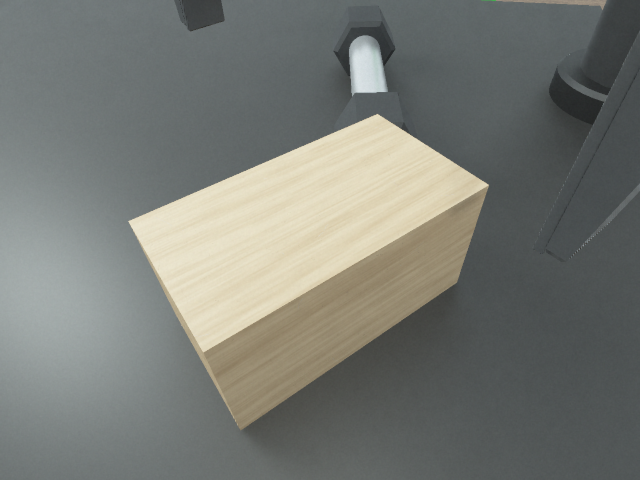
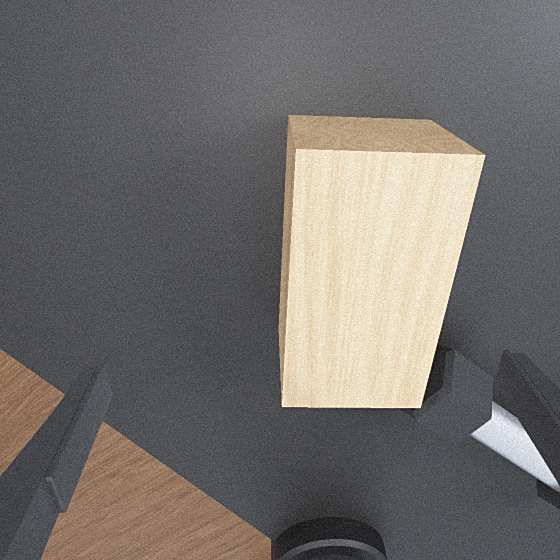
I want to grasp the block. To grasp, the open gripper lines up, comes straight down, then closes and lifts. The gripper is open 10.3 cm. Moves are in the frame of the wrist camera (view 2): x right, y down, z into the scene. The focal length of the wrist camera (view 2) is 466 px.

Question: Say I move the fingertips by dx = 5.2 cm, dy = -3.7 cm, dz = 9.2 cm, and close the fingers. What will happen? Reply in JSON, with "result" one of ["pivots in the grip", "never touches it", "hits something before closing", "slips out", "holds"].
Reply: {"result": "hits something before closing"}
